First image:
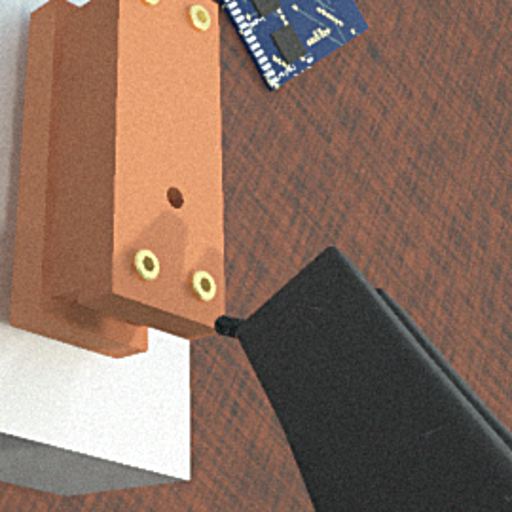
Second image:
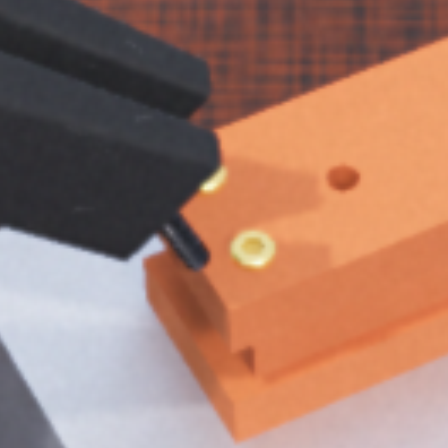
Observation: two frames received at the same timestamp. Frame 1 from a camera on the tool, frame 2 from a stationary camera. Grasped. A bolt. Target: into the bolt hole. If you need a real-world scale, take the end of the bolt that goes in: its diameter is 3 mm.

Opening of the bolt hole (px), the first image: (175, 197)
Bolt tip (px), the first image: (221, 325)
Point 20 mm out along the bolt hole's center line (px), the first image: (279, 156)
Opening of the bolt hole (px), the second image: (343, 178)
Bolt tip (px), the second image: (198, 259)
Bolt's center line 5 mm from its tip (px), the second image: (179, 233)
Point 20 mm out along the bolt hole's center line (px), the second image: (341, 52)
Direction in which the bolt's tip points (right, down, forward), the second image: [0.36, 0.47, 0.81]
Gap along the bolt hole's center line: 3.8 mm
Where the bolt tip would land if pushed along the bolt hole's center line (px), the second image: (200, 282)
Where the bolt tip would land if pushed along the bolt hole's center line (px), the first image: (202, 330)

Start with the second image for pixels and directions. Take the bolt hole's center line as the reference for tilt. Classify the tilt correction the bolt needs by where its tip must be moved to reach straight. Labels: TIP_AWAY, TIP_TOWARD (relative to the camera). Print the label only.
TIP_TOWARD

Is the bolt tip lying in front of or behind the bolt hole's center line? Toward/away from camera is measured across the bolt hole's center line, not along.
In front

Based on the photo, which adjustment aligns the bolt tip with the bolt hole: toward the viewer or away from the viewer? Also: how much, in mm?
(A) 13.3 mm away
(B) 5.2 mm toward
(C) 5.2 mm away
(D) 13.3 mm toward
A

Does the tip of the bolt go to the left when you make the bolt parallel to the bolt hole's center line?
Yes

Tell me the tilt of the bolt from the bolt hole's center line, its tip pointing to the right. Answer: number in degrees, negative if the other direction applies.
+21.3
